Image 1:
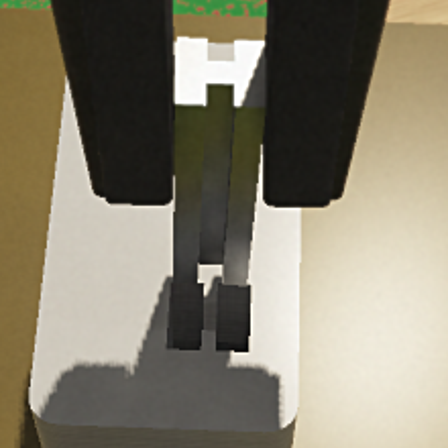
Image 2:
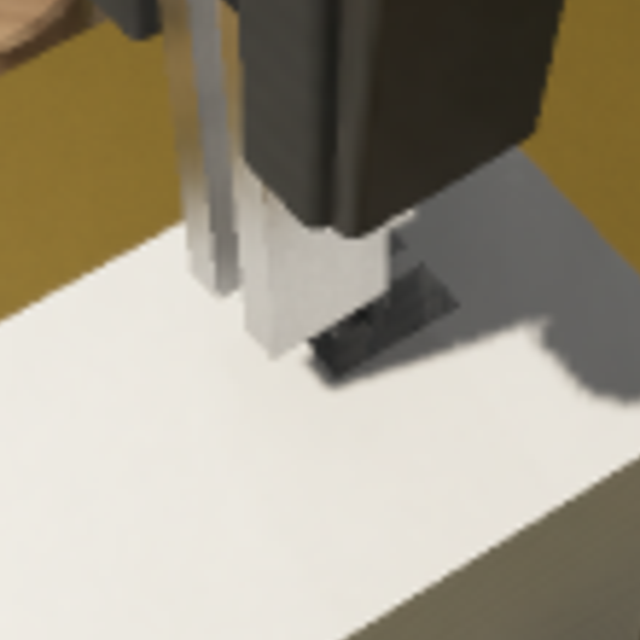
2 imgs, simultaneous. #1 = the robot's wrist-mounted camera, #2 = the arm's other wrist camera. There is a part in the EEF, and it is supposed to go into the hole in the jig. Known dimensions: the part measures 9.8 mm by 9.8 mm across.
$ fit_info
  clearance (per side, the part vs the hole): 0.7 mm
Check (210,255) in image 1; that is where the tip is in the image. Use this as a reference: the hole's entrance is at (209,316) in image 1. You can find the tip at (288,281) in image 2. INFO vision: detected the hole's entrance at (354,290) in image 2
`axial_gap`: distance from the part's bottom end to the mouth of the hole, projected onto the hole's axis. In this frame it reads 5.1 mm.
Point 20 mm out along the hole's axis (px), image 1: (209,206)
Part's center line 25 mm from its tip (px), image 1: (219,94)
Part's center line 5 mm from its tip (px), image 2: (285,229)
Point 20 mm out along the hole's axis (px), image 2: (364,76)
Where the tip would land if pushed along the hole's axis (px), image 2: (288,329)
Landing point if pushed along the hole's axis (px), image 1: (210,280)
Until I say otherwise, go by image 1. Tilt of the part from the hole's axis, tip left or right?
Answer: Left
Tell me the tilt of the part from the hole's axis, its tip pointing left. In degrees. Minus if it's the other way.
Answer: 2
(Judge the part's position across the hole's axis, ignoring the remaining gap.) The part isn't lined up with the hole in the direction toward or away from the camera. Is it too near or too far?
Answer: Too far
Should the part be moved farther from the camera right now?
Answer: No
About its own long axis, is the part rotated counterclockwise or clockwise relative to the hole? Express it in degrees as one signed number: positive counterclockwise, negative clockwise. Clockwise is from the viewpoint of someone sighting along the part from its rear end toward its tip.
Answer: 2
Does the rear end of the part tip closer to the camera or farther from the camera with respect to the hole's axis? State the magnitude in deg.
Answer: Farther, 1°
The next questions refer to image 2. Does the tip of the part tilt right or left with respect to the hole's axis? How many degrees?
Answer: Right, 2°
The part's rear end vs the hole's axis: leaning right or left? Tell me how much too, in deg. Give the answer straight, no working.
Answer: Left, 2°
